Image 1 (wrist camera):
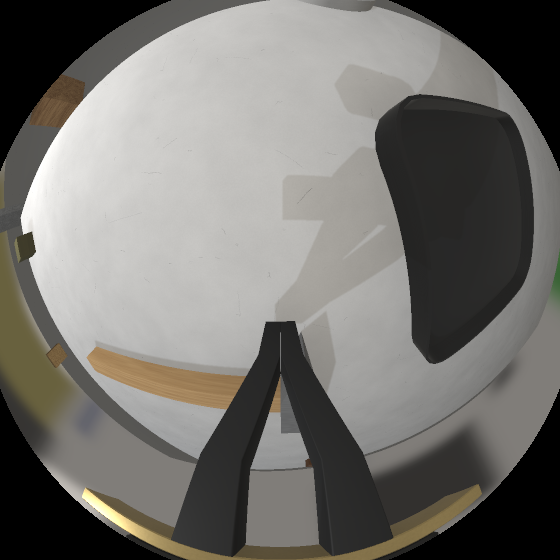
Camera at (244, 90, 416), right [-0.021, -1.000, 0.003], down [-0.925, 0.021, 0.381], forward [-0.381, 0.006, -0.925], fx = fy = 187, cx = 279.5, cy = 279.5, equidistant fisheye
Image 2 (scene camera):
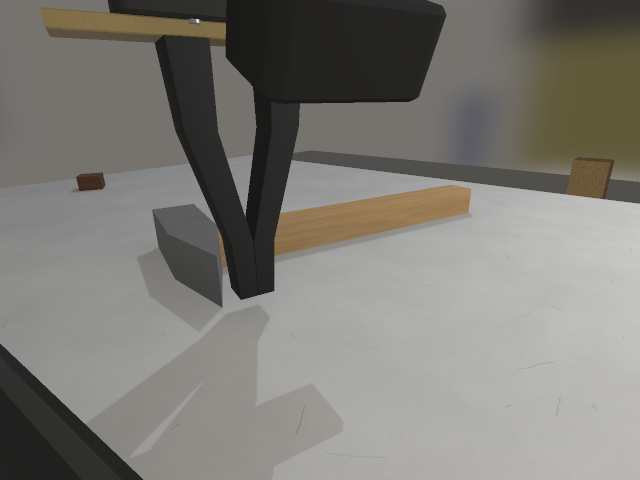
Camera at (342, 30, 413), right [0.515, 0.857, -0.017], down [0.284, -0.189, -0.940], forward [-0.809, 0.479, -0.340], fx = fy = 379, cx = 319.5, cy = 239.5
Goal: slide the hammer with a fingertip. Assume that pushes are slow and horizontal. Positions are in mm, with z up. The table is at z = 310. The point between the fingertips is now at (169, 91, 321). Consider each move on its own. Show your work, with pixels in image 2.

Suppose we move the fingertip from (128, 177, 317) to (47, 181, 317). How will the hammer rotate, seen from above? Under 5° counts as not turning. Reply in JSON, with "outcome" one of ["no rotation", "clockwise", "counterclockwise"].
Center of mass: (214, 239)
Path: (344, 243) to (296, 216)
Looking along the push, its line passes 85 mm right of the center of mass.
Pushing on the right turns it counterclockwise.
Answer: {"outcome": "counterclockwise"}

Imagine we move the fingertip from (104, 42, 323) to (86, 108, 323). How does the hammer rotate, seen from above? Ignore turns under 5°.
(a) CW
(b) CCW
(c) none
Center of mass: (214, 239)
Path: (137, 264) to (232, 236)
The line of the push goes through the center of mass.
That leaves almost no lever to turn it.
Answer: c

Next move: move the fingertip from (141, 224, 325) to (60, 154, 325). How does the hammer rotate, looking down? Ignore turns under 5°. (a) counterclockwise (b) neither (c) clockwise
Center of mass: (214, 239)
Path: (405, 225) to (275, 215)
Looking along the push, its line passes 65 mm right of the center of mass.
Pushing on the right turns it counterclockwise.
Answer: a
